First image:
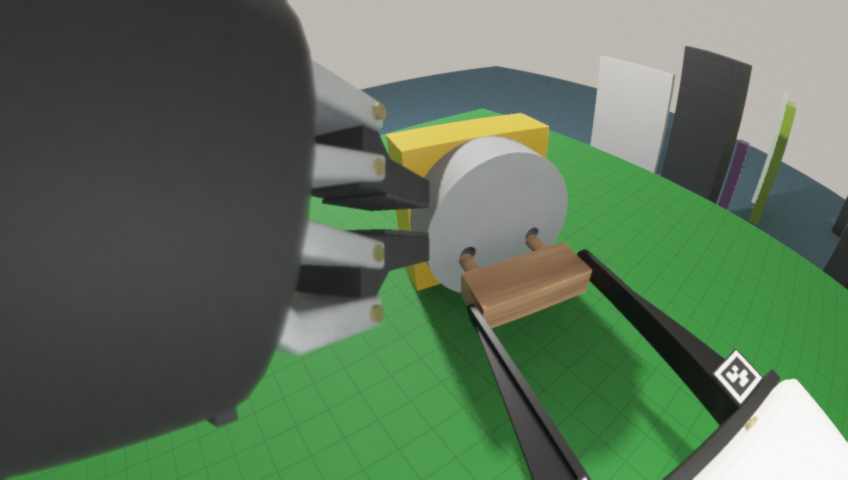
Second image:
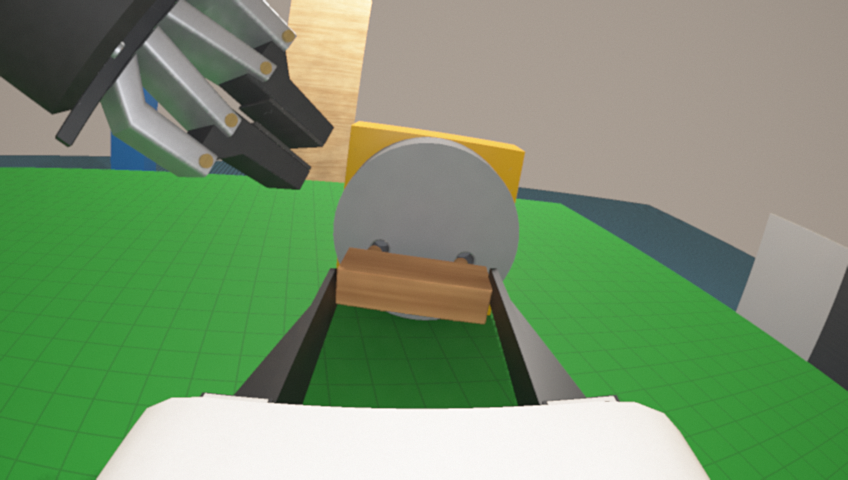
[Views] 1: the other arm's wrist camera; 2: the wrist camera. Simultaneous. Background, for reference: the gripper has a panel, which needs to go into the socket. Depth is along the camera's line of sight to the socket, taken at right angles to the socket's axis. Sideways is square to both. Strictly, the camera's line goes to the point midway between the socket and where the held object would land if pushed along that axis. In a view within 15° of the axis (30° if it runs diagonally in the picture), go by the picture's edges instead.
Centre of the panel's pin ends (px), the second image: (417, 258)
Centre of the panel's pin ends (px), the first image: (499, 248)
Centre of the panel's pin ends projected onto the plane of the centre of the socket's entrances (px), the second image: (417, 258)
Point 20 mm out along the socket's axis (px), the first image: (523, 268)
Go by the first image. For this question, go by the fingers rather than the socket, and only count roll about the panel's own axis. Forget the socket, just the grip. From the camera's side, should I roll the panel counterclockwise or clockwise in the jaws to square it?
counterclockwise
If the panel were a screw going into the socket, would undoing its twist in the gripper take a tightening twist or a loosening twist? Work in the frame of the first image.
It would take a loosening twist of 8 degrees.
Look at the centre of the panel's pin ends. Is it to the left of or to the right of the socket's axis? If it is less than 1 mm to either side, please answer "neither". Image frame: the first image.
Left
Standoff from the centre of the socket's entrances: 0.9 mm
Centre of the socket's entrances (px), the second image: (422, 255)
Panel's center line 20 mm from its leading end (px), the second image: (415, 277)
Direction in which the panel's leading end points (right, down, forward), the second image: [0.04, -0.33, 0.94]
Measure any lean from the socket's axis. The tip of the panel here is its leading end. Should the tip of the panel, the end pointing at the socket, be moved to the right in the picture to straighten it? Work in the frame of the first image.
No
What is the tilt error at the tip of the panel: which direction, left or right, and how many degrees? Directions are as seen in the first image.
Right, 2°
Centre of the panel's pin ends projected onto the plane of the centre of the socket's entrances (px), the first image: (498, 247)
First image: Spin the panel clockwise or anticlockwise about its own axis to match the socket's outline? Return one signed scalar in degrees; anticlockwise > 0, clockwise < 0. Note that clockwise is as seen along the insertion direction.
-1
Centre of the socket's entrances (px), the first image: (501, 244)
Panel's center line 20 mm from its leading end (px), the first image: (519, 273)
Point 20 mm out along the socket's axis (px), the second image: (422, 273)
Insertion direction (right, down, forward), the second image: [0.00, -0.33, 0.94]
